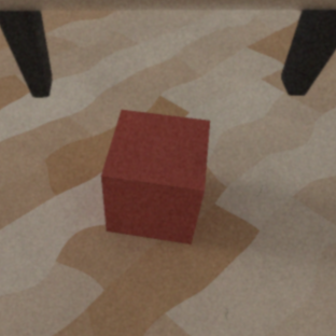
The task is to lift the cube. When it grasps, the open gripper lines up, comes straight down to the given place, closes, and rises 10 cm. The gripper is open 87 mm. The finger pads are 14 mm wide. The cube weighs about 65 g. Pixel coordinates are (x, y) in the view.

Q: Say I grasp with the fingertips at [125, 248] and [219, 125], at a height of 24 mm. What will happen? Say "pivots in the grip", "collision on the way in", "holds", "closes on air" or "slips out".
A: holds
